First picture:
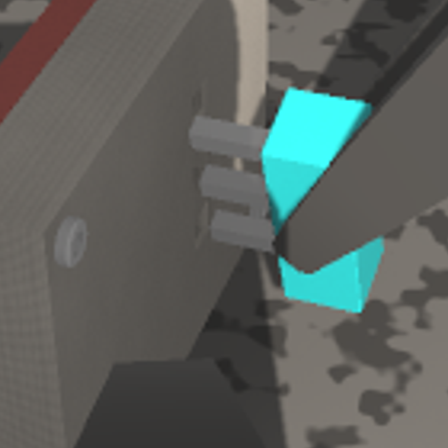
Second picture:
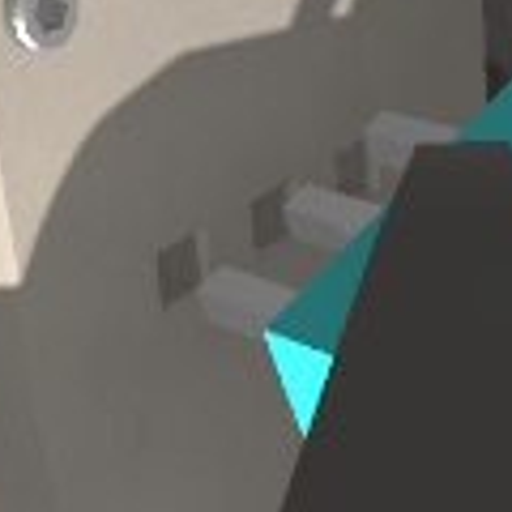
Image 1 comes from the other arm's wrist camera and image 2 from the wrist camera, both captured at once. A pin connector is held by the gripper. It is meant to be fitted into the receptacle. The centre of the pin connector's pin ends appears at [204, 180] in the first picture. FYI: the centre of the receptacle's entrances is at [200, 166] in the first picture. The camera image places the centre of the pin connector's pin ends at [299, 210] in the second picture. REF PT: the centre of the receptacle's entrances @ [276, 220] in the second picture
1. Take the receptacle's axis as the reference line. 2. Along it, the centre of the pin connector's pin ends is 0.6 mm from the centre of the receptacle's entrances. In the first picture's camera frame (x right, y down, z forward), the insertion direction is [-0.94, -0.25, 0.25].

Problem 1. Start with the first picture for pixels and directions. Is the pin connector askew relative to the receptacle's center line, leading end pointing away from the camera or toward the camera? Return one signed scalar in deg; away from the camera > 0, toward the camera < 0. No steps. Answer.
2
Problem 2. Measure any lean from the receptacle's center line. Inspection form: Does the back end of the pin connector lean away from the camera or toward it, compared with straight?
The back end leans 2° toward the camera.
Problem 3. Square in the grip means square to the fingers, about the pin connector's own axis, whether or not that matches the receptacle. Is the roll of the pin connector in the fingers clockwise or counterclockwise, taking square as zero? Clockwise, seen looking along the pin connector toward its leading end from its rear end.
Counterclockwise
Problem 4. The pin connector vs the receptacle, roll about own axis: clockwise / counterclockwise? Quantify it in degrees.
16° counterclockwise
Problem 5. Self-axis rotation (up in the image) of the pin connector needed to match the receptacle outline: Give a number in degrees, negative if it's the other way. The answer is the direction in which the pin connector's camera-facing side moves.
16
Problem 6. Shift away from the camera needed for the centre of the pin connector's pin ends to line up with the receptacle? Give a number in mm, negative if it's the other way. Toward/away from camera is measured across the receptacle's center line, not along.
-1.7
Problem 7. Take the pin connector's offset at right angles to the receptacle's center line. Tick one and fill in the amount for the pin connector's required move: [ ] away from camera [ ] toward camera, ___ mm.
Toward camera, 1.7 mm
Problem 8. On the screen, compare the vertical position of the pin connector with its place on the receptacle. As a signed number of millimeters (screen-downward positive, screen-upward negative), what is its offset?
+1.9 mm
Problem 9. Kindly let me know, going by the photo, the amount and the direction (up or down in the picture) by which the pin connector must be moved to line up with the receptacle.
Up, 1.9 mm
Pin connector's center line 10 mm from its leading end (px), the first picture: [264, 192]
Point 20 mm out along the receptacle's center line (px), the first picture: [322, 193]
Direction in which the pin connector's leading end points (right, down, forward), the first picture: [-0.93, -0.24, 0.28]
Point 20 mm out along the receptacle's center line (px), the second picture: [457, 271]
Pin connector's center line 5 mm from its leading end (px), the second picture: [341, 223]
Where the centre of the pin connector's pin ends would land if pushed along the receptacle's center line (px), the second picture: [294, 209]
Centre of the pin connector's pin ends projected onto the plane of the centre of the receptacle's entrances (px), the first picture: [201, 179]
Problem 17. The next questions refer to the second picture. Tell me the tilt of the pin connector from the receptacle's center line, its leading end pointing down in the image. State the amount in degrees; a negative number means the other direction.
-2
